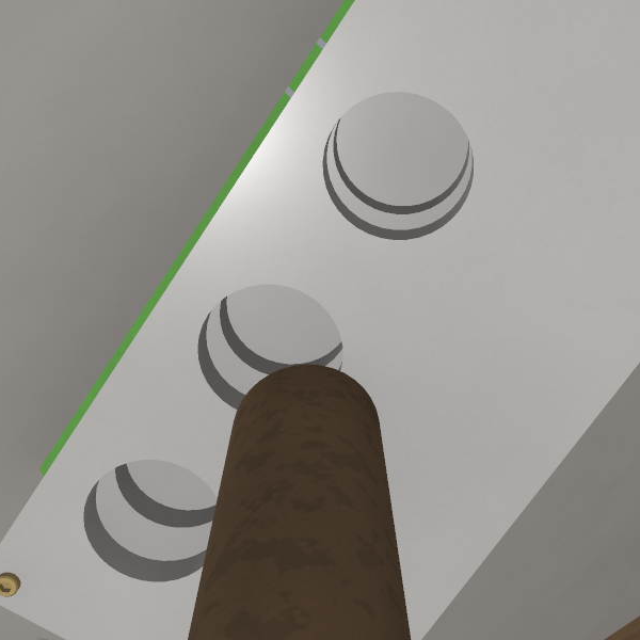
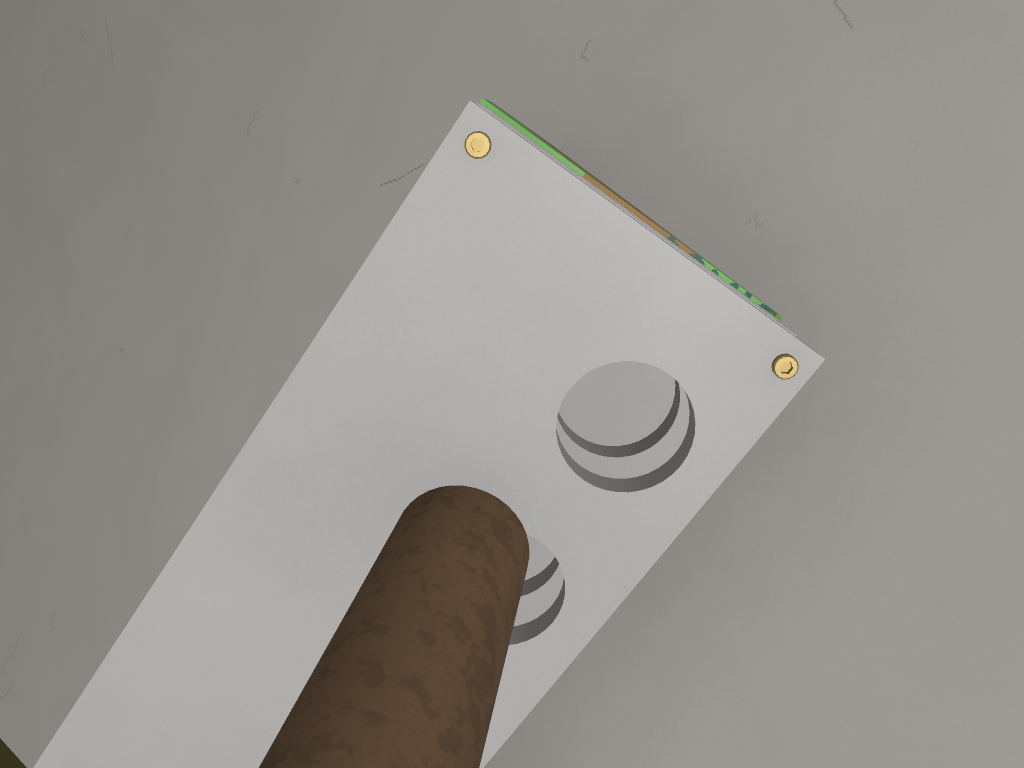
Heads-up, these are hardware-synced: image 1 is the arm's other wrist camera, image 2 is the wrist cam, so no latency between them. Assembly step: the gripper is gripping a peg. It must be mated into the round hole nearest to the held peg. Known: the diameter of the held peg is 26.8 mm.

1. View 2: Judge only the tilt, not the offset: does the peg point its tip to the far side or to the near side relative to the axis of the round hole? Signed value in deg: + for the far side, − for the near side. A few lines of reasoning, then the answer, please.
Tip at (461, 548)
50 mm back along its center line: (394, 717)
If it were straight, that would be at (432, 709)
The difference has a component of 14.8 px to the far side
At about 5.99 px/mm, that's 14.8 / 5.99 = 2.5 mm
Its tail end leans asin(2.5 / 50) = 3° that way, so its tip points to the near side
So: -3
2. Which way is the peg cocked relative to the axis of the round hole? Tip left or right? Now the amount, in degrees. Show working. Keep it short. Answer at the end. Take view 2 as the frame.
Tip at (461, 548)
50 mm back along its center line: (394, 717)
If it were straight, that would be at (432, 709)
The difference has a component of 37.1 px left
At about 7.03 px/mm, that's 37.1 / 7.03 = 5.3 mm
Its tail end leans asin(5.3 / 50) = 6° that way, so its tip points right
So: Right, 6°
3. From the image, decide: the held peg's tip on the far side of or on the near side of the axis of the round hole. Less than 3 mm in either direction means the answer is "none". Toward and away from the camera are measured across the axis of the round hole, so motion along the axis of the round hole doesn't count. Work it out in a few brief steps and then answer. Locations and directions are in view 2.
View 2: tip at (461, 548), round hole at (499, 588)
View 1: tip at (306, 433), round hole at (270, 352)
Let g be the gap along the axis, d the offset away from view 2's camera, and s the offset to the right in view 2
s ≈ -8.7 mm
In view 2 it looks -7.0 mm out along the axis: 0.49 g + 0.87 d + 0.04 s = -7.0
In view 1 it looks 11.2 mm out along the axis: 0.41 g - 0.87 d + 0.27 s = 11.2
Solving: g = 7.7 mm, d = -12.0 mm
So: Near side
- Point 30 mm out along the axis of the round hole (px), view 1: (240, 425)
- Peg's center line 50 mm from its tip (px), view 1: (302, 591)
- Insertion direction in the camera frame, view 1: [-0.04, -0.26, 0.96]
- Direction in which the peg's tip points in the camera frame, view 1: [-0.15, -0.22, 0.96]
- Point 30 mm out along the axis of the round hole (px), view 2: (492, 673)
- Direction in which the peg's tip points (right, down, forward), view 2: [0.14, -0.31, 0.94]
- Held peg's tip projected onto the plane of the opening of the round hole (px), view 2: (464, 530)
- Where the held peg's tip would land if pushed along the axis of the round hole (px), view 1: (311, 414)
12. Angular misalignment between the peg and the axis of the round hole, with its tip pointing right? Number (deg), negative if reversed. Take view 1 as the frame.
-5
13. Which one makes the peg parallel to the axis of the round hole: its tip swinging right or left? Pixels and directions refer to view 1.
Right
